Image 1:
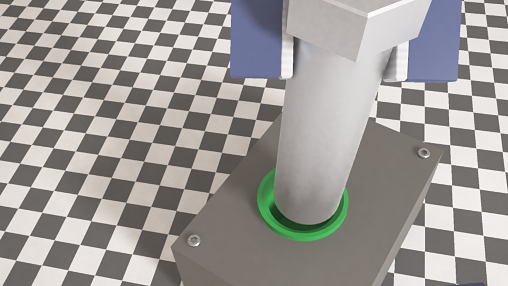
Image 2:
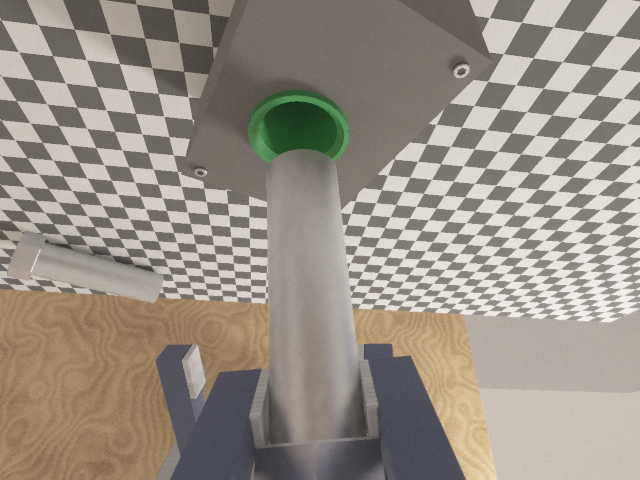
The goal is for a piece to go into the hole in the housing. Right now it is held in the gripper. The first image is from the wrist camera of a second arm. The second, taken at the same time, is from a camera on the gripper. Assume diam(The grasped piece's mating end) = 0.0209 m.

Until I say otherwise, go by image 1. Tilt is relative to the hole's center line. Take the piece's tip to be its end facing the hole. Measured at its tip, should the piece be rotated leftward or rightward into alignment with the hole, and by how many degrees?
Rightward, 4°

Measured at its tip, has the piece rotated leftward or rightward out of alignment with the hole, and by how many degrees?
Leftward, 4°

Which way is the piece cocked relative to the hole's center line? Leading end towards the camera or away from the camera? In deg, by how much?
4° away

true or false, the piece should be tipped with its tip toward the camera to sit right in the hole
true

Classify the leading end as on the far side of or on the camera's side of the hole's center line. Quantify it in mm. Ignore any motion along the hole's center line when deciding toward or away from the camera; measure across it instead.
5 mm to the camera's side

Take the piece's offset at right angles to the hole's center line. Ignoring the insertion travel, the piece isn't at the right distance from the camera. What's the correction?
Move it farther from the camera.

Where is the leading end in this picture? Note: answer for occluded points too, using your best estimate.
(306, 194)

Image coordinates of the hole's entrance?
(302, 196)

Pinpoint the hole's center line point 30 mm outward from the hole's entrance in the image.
(306, 139)

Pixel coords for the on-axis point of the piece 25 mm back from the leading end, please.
(316, 148)

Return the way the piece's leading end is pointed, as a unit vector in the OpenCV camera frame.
[-0.03, 0.58, 0.81]

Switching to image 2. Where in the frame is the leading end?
(301, 172)

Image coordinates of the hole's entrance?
(298, 137)

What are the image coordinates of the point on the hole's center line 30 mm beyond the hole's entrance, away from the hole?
(295, 219)

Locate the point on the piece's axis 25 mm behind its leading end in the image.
(306, 246)

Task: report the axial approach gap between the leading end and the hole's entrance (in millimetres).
9

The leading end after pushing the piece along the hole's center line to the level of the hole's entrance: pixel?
(302, 150)

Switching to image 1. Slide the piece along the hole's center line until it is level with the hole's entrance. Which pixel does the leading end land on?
(305, 210)
